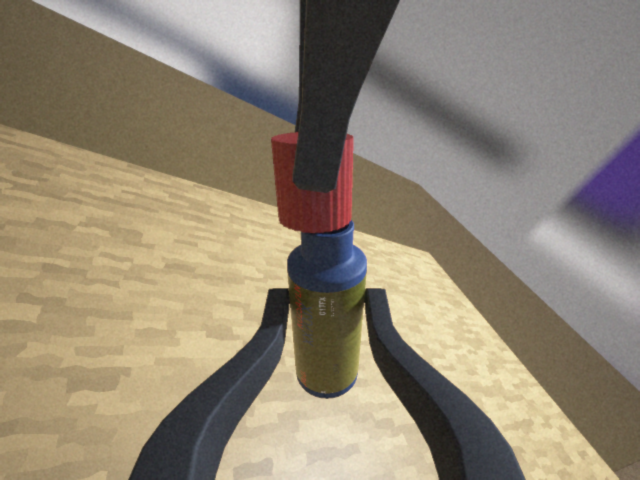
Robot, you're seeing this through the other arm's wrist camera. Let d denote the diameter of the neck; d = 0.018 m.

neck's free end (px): (327, 223)
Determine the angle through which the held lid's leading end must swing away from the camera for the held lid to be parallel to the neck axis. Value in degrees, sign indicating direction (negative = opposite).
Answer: 4.1
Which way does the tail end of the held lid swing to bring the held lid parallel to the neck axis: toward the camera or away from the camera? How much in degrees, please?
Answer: toward, 4.1°
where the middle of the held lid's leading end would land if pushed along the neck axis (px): (315, 227)
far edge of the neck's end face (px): (326, 211)
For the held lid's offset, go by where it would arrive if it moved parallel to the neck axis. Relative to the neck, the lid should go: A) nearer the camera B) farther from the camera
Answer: B
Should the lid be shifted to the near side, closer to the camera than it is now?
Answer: No
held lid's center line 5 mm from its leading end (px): (314, 202)
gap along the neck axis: 3 mm
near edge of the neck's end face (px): (327, 237)
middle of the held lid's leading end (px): (315, 217)
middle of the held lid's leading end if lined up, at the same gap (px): (327, 213)
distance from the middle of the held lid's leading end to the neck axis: 5 mm
